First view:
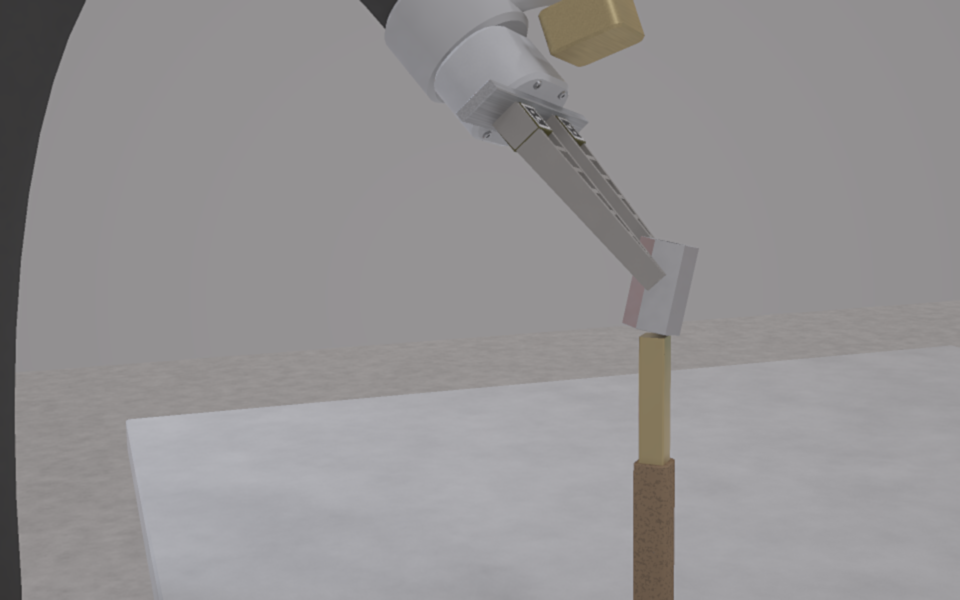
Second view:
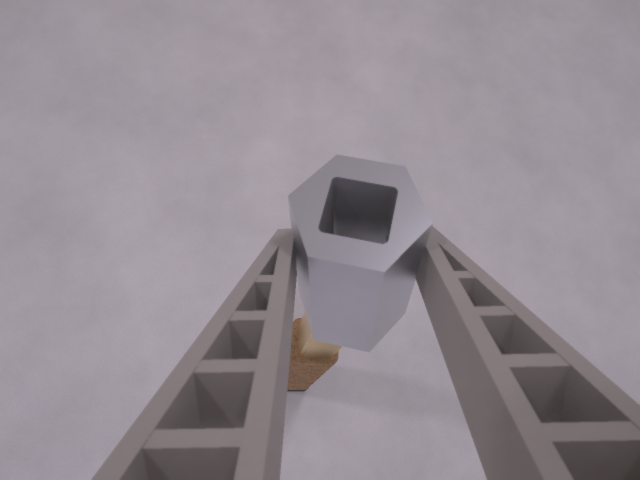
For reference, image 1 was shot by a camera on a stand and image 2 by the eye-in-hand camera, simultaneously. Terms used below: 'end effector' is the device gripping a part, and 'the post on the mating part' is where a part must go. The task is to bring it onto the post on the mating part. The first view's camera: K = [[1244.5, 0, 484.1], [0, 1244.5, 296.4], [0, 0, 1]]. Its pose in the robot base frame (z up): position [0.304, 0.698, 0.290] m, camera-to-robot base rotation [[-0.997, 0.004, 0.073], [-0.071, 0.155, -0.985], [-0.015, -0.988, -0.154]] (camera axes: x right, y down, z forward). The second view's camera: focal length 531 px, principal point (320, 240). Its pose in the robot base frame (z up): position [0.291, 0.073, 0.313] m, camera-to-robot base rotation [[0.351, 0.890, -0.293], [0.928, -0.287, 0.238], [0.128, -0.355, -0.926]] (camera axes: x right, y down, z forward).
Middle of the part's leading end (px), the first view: (650, 329)
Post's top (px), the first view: (655, 335)
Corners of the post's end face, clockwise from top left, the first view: (638, 336), (646, 332), (671, 333), (664, 338)
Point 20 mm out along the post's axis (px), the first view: (655, 294)
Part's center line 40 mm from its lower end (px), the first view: (668, 247)
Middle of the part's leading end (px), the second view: (351, 302)
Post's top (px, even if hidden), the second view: (343, 298)
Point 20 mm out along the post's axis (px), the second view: (358, 276)
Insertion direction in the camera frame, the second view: [-0.13, 0.36, 0.93]
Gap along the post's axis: 2.9 mm
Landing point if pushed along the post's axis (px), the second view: (349, 305)
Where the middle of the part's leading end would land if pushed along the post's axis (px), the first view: (650, 335)
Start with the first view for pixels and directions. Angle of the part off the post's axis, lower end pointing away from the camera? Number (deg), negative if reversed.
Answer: -5
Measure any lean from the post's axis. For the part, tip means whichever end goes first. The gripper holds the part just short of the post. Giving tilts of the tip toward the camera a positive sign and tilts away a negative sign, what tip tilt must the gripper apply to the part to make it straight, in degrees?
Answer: -5°
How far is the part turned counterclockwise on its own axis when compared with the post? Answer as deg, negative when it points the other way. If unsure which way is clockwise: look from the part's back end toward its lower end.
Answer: -14
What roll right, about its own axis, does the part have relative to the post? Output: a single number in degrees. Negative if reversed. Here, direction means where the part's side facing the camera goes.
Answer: -14
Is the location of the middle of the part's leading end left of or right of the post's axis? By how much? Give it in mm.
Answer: Left, 2.1 mm
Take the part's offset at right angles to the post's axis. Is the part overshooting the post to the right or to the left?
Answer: left
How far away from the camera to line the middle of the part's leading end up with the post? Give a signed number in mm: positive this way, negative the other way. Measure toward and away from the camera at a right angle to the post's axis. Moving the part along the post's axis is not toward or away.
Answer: 0.9
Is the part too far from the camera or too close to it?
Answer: Too close to the camera, by 0.9 mm.
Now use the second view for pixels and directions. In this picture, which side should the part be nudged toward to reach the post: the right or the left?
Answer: It should be nudged toward the left.
